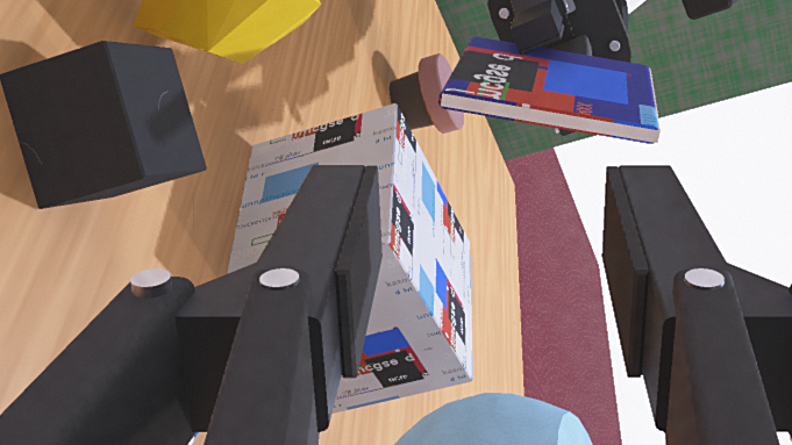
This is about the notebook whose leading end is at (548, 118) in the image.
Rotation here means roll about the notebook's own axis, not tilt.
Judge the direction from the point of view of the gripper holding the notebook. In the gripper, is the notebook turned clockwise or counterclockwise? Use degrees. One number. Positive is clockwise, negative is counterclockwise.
-32.0

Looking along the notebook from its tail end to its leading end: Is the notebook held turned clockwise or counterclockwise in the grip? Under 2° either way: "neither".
Counterclockwise
